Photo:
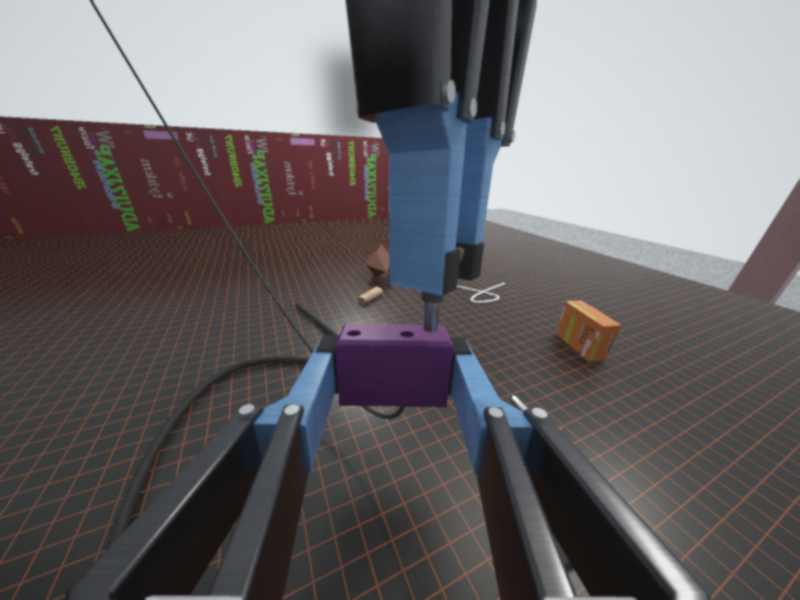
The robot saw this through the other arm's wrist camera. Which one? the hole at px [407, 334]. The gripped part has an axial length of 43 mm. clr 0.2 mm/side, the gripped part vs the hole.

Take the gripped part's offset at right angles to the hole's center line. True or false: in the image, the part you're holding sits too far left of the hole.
False

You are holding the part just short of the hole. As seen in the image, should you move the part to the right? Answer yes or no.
No

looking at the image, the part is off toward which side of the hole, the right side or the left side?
the right side

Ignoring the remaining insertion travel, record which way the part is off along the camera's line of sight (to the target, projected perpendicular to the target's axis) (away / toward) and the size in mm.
Toward, 5.0 mm
